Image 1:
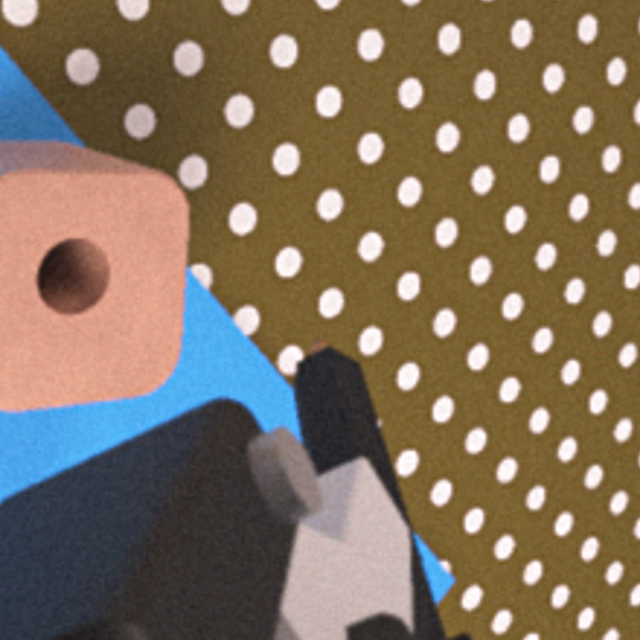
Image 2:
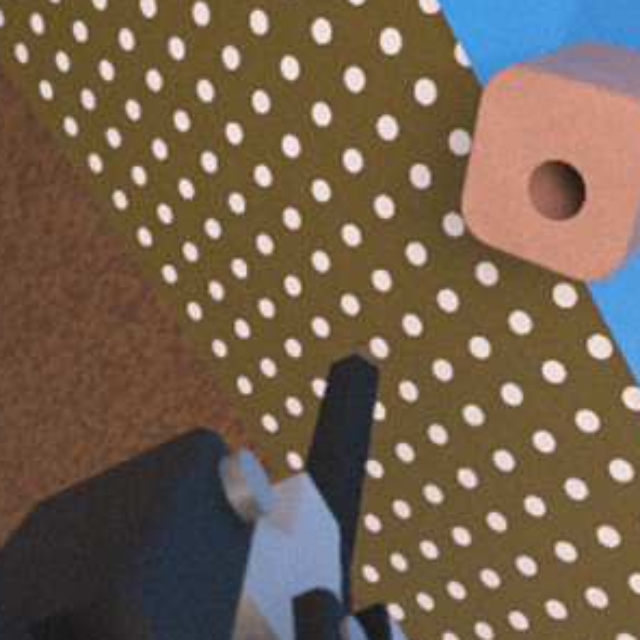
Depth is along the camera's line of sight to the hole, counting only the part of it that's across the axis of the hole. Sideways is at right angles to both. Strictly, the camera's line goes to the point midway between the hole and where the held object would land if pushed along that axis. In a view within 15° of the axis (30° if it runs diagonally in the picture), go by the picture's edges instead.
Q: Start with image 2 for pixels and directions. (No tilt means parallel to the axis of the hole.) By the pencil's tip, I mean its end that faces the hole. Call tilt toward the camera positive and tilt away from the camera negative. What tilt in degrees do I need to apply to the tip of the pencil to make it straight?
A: +25°

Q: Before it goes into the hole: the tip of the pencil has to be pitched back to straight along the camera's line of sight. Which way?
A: Toward the lens

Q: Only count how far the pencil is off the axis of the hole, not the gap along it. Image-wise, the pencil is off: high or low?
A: Low

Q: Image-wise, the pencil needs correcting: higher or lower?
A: Higher

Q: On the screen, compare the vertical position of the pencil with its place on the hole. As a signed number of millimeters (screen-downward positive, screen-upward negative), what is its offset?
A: +4.6 mm

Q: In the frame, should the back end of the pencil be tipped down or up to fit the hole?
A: up

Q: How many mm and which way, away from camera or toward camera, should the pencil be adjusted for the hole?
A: 4.4 mm toward the camera.

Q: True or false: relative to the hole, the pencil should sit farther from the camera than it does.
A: False

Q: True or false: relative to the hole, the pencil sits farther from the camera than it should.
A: True
